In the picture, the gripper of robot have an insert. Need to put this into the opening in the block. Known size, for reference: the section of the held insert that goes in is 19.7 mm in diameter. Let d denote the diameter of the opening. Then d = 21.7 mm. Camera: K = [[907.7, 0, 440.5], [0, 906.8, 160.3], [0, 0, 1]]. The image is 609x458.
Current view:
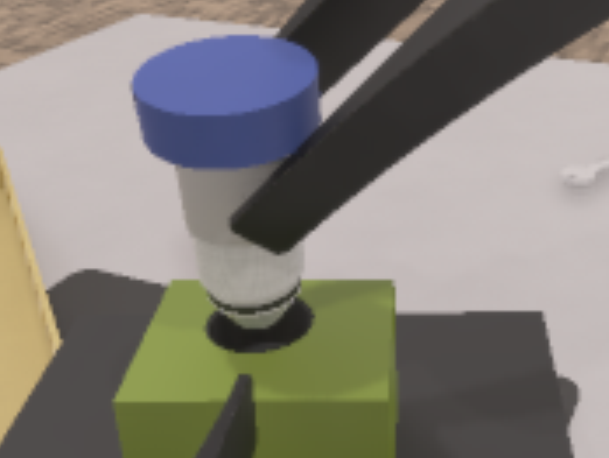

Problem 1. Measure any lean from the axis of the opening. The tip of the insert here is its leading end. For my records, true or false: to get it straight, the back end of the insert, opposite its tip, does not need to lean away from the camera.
False
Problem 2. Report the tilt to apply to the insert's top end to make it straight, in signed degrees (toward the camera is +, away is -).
-7°
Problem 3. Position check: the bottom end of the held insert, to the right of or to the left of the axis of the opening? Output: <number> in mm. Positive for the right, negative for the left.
-0.1
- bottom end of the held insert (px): x=258, y=314
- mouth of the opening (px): x=260, y=321
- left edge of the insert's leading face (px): x=236, y=317
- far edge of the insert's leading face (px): x=257, y=299
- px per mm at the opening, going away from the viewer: 2.6
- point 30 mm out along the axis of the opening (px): x=248, y=198
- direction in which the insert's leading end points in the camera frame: [0.00, 0.85, 0.53]
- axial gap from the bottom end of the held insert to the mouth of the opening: 1.6 mm
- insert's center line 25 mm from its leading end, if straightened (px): x=249, y=212
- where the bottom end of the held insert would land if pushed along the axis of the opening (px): x=259, y=320
